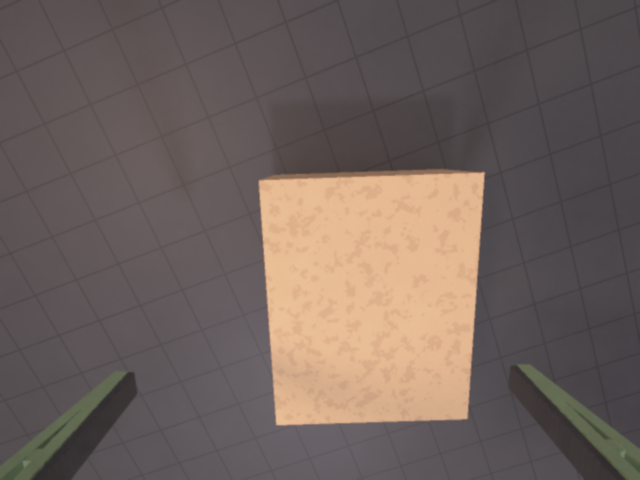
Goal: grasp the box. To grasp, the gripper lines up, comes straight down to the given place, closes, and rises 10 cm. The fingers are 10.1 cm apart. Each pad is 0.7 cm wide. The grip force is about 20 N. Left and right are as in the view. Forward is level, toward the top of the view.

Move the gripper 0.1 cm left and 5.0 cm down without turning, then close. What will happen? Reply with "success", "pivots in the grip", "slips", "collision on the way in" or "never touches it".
collision on the way in

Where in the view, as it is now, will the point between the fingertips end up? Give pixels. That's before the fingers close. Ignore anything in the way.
(320, 305)

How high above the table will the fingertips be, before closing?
2.0 cm
